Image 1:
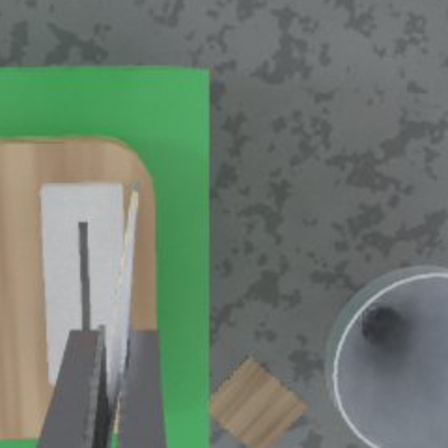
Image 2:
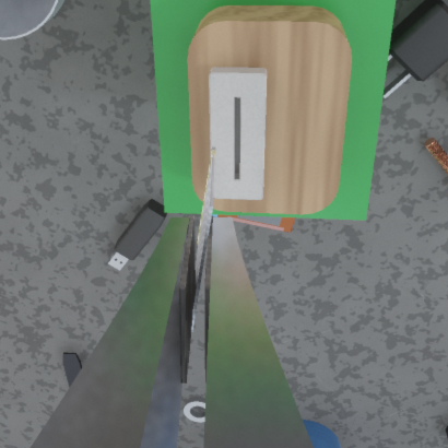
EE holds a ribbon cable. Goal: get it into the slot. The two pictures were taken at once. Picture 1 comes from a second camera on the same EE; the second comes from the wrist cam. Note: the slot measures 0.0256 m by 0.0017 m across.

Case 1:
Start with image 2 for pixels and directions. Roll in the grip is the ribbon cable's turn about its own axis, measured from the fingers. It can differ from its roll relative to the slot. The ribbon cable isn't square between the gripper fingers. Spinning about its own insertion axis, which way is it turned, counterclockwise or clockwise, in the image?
clockwise
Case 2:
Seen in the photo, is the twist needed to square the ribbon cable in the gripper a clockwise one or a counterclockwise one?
It's a counterclockwise twist.
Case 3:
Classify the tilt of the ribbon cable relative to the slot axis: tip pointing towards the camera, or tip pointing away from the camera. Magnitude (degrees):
away, 16°
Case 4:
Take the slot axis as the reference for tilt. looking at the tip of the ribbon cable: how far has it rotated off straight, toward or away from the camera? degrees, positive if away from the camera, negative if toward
+16°
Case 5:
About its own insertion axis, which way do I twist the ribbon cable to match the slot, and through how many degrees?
Counterclockwise, through 9 degrees.
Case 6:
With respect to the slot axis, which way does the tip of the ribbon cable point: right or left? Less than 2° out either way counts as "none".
left
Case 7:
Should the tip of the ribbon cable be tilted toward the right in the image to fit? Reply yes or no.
yes
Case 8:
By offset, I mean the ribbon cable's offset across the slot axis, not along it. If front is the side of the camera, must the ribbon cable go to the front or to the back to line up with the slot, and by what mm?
To the front, 11.2 mm.
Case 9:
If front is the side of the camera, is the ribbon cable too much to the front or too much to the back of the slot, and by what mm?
Too much to the back, 11.2 mm.
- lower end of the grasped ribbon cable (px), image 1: (126, 246)
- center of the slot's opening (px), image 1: (85, 288)
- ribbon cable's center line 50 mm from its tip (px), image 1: (113, 408)
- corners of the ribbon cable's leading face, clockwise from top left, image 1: (133, 182), (139, 183), (120, 306), (114, 305)
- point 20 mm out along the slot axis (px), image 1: (86, 314)
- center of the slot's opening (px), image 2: (237, 140)
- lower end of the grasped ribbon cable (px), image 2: (206, 190)
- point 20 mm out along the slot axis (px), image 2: (232, 174)
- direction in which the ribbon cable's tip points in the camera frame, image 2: [0.00, -0.24, 0.97]
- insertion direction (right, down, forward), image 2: [0.09, -0.49, 0.87]
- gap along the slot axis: 11.5 mm
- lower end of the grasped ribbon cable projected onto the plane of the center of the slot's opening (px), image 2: (210, 170)
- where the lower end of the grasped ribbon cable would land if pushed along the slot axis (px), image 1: (123, 235)
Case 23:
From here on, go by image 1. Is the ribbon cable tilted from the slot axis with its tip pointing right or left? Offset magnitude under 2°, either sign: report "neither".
right
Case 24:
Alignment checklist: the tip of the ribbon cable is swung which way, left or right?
right
